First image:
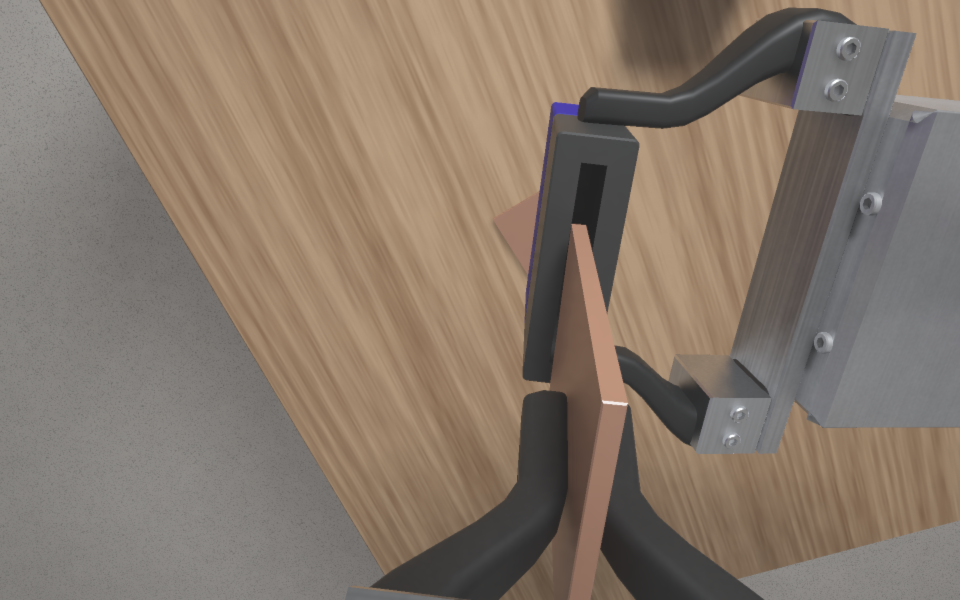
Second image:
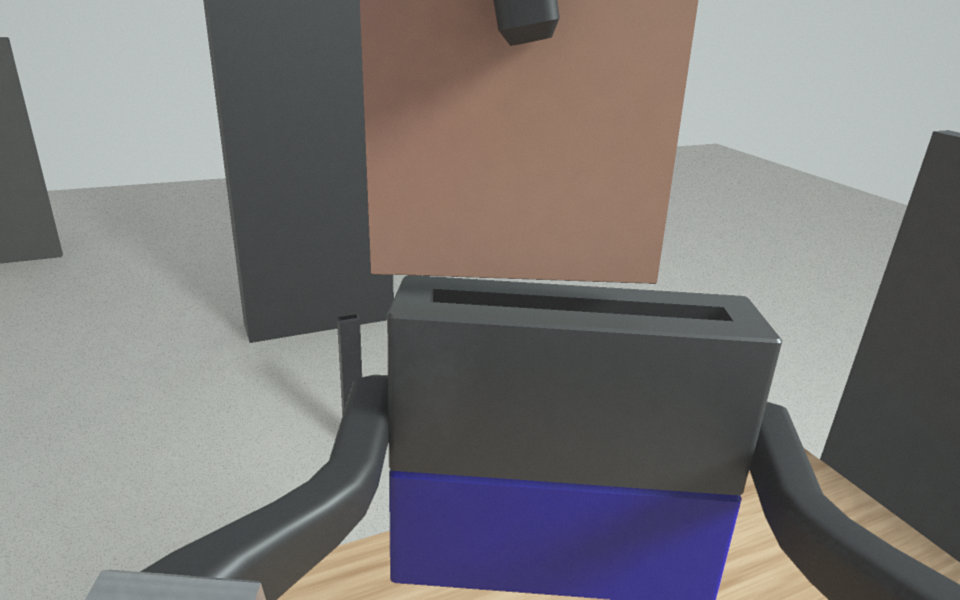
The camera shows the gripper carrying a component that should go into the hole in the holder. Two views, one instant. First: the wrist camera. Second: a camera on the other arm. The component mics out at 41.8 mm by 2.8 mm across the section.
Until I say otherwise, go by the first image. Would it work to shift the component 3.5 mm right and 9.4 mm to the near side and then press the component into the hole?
Yes. It's already straight, so go ahead.
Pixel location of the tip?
[565, 320]
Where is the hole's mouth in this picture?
[576, 270]
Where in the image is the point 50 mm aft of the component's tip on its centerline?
[580, 476]
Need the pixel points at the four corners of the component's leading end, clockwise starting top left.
[571, 223], [585, 224], [560, 406], [547, 404]
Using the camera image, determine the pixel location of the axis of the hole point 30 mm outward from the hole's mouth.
[586, 333]
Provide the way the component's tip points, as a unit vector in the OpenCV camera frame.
[0.07, -0.40, 0.91]
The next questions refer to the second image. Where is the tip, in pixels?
[513, 275]
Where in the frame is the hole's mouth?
[579, 304]
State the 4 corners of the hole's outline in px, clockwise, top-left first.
[433, 288], [723, 306], [733, 321], [429, 302]
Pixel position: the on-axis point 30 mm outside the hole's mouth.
[603, 94]
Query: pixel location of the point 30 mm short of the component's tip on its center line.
[524, 61]
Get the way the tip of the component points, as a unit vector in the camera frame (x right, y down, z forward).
[-0.03, 0.91, 0.40]
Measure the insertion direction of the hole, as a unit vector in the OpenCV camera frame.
[-0.05, 0.92, 0.40]
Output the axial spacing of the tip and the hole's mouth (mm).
3.5 mm
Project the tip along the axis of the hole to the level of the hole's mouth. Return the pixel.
[511, 297]
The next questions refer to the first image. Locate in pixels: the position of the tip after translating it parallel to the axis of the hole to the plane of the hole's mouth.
[564, 313]
